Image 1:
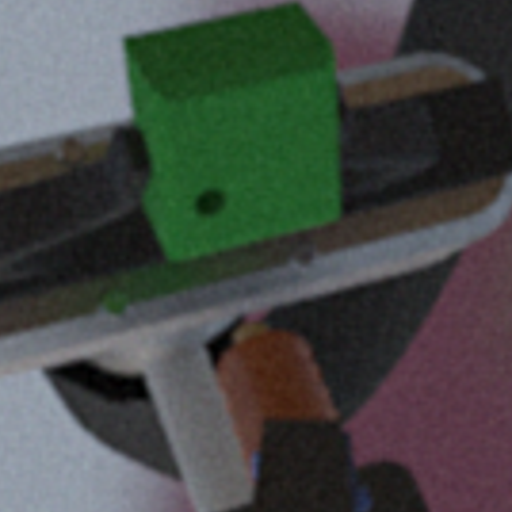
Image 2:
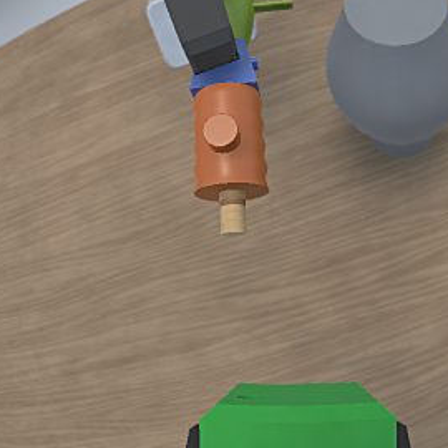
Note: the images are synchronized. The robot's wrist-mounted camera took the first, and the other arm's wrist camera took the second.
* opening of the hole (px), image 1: (210, 203)

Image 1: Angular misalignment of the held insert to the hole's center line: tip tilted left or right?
right
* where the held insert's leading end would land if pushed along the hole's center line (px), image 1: (192, 221)
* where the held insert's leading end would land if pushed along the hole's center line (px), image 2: (232, 398)
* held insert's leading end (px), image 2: (234, 234)
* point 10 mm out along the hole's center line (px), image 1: (233, 244)

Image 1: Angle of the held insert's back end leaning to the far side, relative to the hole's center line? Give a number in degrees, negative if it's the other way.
+1
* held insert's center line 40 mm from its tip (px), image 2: (224, 15)
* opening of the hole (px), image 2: (252, 397)
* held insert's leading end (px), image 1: (250, 333)
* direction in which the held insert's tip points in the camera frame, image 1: [-0.28, -0.62, 0.74]
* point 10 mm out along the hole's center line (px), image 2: (252, 332)
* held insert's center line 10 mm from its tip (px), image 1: (271, 389)

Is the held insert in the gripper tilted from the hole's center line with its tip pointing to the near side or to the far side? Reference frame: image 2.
far side

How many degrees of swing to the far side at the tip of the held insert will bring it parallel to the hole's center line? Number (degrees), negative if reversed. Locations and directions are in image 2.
-2
